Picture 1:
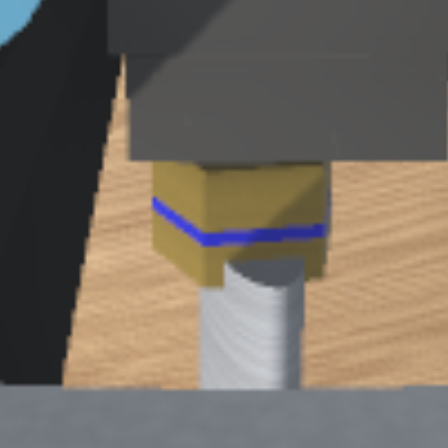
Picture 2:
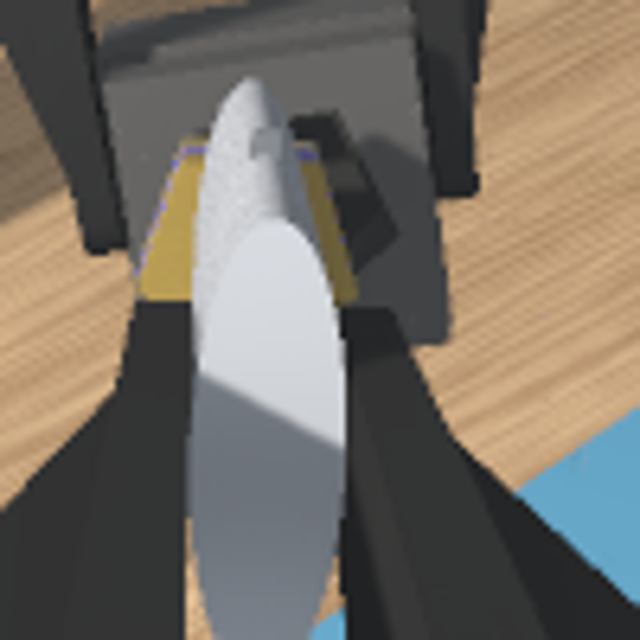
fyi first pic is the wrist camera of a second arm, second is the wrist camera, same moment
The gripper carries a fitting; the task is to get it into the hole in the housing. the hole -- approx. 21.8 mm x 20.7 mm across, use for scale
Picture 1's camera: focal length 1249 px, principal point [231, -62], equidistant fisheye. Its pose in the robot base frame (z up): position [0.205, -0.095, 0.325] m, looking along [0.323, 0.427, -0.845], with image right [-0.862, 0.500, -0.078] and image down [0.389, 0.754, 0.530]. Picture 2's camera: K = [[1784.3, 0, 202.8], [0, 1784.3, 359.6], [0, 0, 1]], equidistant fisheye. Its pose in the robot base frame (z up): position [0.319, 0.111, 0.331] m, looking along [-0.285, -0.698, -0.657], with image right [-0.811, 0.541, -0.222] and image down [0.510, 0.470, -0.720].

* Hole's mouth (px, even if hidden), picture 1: [282, 115]
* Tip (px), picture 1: [248, 144]
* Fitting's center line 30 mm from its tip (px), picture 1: [248, 381]
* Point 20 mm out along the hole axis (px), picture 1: [280, 279]
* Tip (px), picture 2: [245, 224]
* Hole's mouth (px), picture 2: [281, 216]
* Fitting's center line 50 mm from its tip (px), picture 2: [260, 385]
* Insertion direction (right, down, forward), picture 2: [0.00, -0.31, 0.95]
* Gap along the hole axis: 3.2 mm
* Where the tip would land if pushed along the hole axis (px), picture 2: [245, 217]
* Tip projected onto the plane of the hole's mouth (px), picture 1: [248, 116]
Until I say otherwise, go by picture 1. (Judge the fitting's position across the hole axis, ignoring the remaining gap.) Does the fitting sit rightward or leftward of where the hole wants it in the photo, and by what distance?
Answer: Leftward, 3.7 mm
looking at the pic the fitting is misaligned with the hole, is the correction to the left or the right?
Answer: to the right
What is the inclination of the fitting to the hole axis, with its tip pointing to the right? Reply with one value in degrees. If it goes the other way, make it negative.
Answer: 0
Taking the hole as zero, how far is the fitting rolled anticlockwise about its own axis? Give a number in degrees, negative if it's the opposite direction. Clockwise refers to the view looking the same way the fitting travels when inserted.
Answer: -11
